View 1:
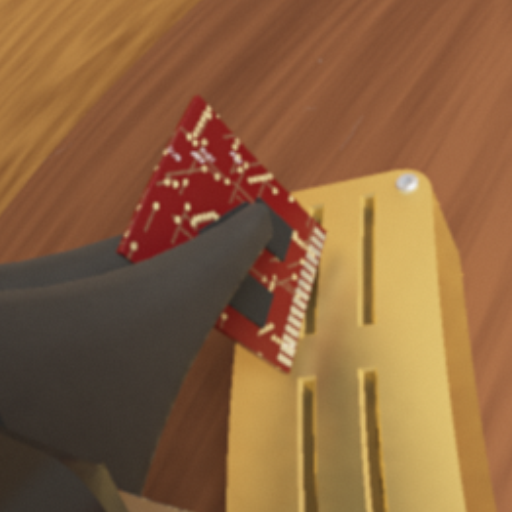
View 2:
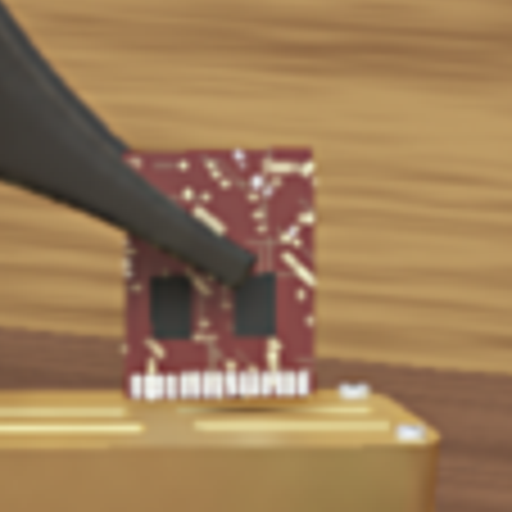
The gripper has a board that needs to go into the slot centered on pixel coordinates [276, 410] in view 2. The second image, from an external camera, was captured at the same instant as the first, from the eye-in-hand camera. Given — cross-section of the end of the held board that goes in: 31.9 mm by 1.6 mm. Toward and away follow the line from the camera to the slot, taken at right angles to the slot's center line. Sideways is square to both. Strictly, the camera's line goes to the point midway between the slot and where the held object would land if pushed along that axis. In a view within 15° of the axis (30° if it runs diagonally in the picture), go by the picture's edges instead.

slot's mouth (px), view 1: [312, 265]
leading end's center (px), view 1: [305, 300]
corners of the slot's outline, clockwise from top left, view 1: [312, 207], [322, 205], [313, 332], [302, 333]
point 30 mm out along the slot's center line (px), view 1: [248, 166]
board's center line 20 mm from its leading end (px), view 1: [239, 244]
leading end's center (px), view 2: [219, 397]
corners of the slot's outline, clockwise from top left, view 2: [180, 409], [367, 408], [371, 411], [184, 412]
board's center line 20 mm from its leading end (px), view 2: [218, 279]
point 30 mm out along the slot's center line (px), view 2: [287, 235]
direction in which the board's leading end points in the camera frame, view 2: [0.02, 1.00, 0.08]
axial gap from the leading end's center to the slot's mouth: 2.3 mm
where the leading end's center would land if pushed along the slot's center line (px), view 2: [218, 411]
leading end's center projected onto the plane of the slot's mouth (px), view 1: [310, 306]
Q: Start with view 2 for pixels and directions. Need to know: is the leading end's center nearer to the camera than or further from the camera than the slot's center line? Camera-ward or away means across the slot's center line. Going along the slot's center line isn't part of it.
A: nearer
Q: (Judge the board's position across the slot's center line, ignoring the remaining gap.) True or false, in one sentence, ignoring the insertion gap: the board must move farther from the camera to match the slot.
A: True, it must move farther from the camera.
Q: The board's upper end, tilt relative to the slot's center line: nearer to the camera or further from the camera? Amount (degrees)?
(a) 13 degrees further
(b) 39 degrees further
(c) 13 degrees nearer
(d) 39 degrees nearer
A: a
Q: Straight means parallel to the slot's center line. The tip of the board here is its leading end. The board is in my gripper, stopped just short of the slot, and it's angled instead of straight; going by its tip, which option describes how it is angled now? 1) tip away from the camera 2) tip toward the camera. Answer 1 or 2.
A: 2
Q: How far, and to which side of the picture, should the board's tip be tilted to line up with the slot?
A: 4° to the left
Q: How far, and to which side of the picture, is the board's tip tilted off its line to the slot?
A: 4° to the right
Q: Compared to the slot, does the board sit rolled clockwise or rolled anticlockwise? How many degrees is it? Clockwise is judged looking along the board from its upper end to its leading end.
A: 14 degrees clockwise
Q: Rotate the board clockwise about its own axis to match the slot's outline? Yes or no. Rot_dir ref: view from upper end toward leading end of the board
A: no
